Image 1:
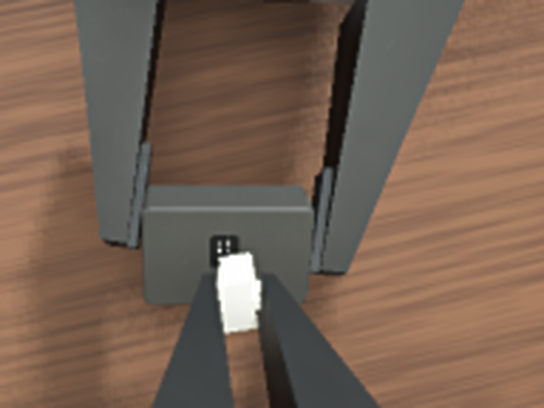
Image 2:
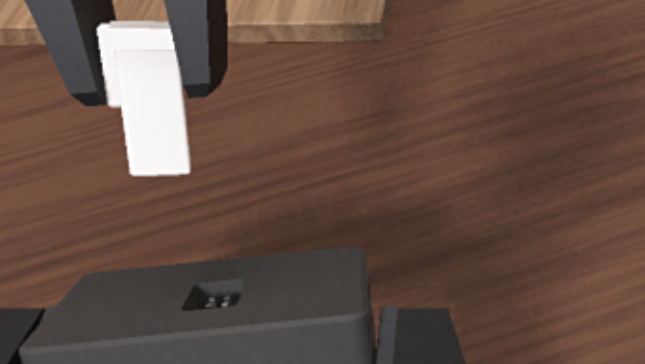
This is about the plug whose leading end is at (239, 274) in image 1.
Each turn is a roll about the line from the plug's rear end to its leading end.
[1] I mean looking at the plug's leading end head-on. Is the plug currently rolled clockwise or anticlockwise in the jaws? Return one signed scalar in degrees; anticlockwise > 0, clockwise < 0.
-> -13

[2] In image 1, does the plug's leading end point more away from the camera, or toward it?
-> away
